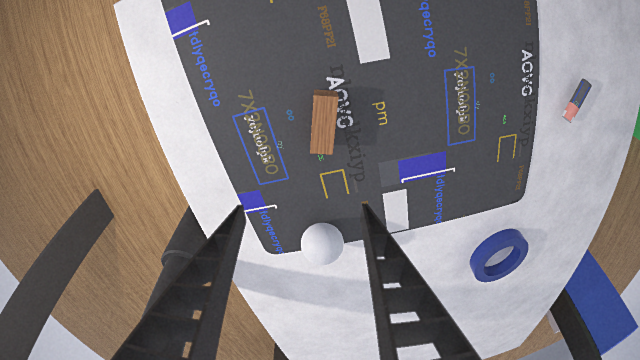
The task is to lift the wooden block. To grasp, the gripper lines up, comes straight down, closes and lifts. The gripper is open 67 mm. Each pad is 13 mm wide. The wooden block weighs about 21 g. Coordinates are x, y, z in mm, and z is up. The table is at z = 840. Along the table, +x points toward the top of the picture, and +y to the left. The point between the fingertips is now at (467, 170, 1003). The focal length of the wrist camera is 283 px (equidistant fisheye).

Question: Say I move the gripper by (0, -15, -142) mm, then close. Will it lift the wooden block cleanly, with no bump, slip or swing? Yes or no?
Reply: Yes

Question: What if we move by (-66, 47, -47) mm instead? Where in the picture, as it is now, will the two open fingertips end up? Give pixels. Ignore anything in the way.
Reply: (216, 236) and (291, 238)

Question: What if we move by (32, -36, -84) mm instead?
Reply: (309, 110) and (394, 111)
